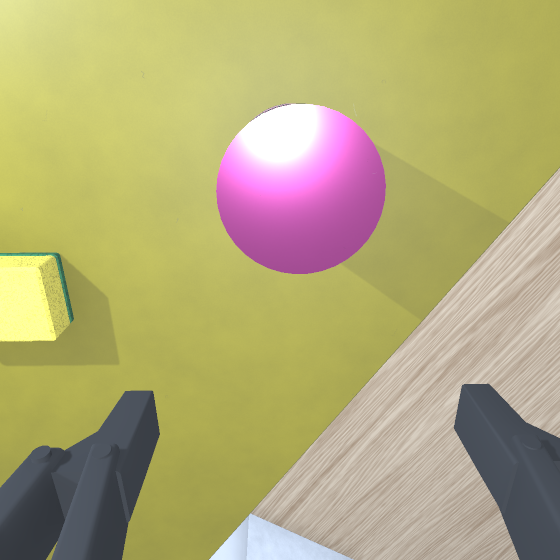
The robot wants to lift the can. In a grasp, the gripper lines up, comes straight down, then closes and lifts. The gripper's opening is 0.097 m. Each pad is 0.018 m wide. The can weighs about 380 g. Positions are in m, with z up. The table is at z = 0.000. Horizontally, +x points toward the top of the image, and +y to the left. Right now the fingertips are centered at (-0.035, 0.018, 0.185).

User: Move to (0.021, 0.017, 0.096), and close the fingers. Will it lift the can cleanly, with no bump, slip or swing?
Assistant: Yes.

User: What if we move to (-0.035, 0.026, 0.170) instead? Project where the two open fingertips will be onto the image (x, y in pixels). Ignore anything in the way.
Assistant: (144, 384) and (417, 379)
